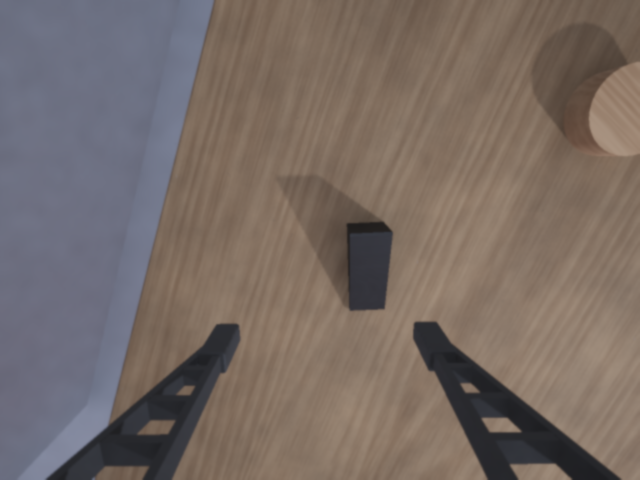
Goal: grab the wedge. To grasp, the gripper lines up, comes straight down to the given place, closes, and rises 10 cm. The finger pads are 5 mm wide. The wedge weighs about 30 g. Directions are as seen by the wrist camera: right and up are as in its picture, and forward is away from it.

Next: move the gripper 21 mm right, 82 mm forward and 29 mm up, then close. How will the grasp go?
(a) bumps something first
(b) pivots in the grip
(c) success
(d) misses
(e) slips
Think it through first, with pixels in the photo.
Open fingertips: (303, 252) and (411, 250)
Their height above the table: 34 mm
Way in: clear.
Between the pads: nothing. They close 4 mm short of it.
Answer: d
